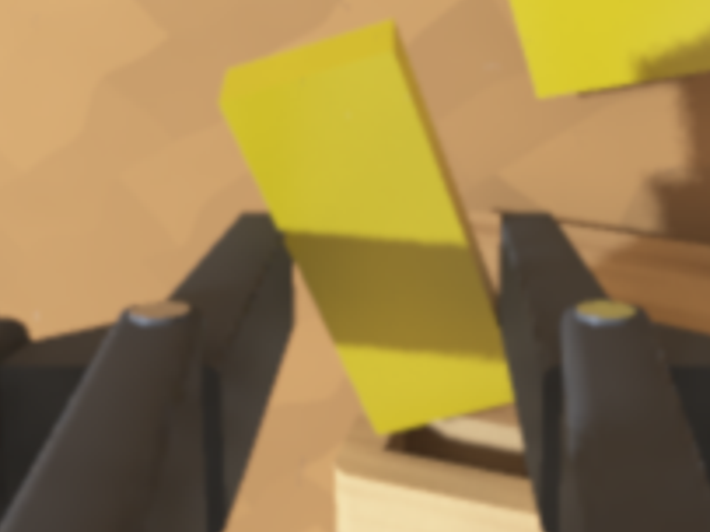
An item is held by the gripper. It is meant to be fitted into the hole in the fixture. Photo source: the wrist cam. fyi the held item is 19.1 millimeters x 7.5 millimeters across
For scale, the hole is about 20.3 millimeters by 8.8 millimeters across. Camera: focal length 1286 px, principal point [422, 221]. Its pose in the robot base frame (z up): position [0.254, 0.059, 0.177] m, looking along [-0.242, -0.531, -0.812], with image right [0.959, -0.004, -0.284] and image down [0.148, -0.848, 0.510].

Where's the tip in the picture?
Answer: [449, 396]

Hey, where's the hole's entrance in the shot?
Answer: [470, 443]

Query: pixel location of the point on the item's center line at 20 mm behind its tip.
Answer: [398, 274]

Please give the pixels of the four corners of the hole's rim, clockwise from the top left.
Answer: [403, 406], [556, 435], [542, 482], [382, 450]

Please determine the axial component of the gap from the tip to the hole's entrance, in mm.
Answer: 5.3

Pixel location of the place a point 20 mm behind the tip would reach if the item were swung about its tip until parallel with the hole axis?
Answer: [451, 263]

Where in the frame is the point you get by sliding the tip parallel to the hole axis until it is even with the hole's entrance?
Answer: [449, 428]

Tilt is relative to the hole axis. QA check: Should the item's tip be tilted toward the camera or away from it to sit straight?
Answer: The tip should be tilted 3° toward the camera.

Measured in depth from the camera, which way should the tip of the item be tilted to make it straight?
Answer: Toward the camera

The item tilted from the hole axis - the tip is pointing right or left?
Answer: right

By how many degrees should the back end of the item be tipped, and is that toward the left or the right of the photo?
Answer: 18°, toward the right.

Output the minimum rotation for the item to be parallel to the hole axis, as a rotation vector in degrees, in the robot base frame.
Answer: [-7, 0, -17]

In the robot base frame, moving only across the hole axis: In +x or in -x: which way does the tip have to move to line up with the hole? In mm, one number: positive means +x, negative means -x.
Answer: 3.2

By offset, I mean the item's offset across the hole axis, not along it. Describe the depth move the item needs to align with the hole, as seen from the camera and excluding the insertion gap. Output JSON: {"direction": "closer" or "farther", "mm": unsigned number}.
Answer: {"direction": "closer", "mm": 2.6}

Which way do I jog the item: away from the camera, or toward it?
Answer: toward

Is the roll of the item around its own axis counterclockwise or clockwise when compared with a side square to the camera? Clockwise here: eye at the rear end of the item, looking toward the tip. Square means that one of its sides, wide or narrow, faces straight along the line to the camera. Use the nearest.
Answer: clockwise

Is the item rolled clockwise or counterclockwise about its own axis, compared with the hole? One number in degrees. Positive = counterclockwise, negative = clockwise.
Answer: 16

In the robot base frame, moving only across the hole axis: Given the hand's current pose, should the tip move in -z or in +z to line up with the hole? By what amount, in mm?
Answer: 1.9 mm +z
